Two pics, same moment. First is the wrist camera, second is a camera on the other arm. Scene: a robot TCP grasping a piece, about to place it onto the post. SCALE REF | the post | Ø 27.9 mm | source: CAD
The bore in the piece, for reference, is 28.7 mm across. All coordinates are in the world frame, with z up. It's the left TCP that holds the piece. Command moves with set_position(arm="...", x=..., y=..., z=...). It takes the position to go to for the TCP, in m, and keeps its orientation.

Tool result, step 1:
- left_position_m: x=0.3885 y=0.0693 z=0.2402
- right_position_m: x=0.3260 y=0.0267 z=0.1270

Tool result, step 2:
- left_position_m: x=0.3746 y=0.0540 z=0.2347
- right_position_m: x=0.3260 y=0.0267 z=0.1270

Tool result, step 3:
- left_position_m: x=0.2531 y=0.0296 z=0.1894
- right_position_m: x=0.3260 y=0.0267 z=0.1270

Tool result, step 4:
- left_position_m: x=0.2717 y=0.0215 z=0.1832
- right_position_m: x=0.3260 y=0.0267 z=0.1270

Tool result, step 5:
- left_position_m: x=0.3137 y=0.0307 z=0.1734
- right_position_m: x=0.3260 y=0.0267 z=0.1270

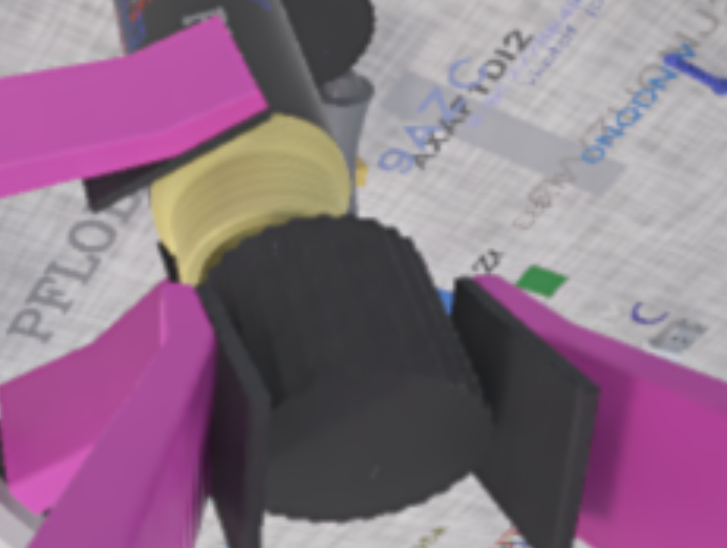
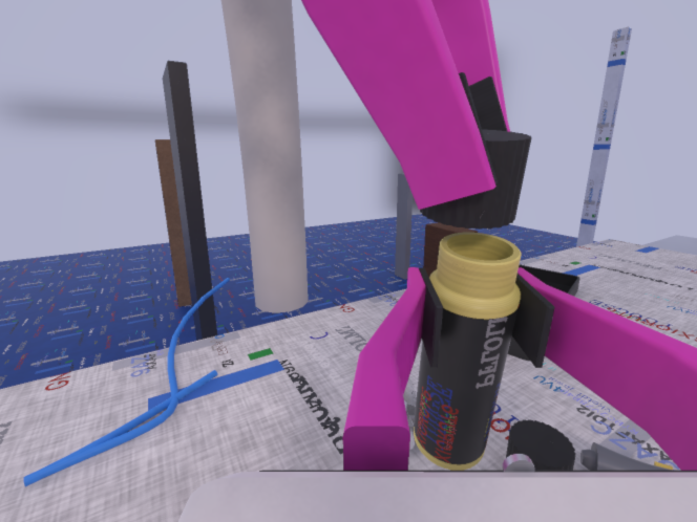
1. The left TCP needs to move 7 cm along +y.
set_position(arm="left", x=0.3137, y=0.1007, z=0.1734)
